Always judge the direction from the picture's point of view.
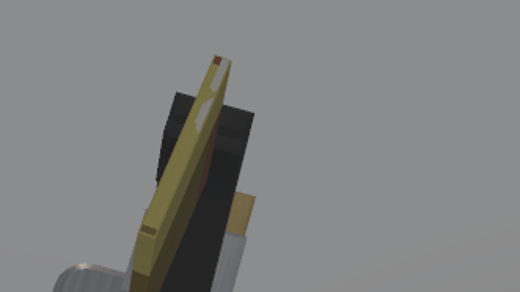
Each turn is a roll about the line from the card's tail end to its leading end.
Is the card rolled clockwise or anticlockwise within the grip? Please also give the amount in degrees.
6° clockwise
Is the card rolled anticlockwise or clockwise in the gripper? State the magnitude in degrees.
6° clockwise
